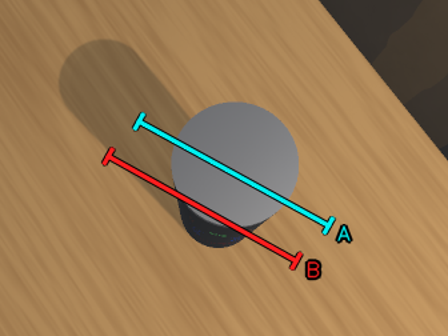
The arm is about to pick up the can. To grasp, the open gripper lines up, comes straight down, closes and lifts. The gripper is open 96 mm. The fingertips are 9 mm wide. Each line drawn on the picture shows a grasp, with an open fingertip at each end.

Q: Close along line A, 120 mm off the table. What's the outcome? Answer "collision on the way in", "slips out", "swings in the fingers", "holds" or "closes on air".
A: holds
